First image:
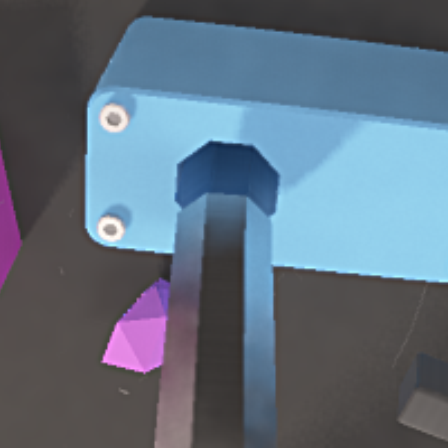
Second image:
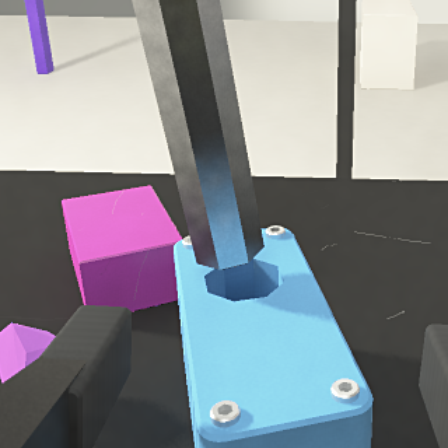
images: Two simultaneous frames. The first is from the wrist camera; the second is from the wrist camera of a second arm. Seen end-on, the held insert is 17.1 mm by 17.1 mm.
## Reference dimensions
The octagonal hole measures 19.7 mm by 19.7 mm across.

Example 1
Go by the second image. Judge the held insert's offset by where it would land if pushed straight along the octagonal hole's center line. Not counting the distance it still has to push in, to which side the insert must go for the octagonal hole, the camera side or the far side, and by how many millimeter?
To the far side, 0.7 mm.

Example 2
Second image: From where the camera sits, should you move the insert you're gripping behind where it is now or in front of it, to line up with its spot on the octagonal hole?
Behind

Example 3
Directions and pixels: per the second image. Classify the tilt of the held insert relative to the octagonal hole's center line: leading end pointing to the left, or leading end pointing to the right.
right

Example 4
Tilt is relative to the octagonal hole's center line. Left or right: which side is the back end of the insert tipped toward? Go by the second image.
Left

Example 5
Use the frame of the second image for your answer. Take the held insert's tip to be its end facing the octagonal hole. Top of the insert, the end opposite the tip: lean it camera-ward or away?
Away
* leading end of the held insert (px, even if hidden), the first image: [223, 229]
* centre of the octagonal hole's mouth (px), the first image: [227, 188]
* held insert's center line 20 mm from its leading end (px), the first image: [220, 305]
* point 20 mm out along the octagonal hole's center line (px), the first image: [218, 244]
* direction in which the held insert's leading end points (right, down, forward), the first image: [-0.04, -0.58, 0.81]
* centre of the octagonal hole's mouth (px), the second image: [244, 278]
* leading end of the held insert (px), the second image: [229, 249]
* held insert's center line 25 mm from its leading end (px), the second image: [210, 162]
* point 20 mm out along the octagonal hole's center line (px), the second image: [240, 209]
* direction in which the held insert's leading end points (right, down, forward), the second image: [0.09, 0.87, 0.49]
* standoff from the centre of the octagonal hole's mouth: 9.3 mm
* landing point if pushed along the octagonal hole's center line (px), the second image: [231, 281]
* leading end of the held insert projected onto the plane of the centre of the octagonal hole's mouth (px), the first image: [226, 204]

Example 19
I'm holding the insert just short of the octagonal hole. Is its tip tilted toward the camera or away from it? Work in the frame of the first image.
Toward the camera.

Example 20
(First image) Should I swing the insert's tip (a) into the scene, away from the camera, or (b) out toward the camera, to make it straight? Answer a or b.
a
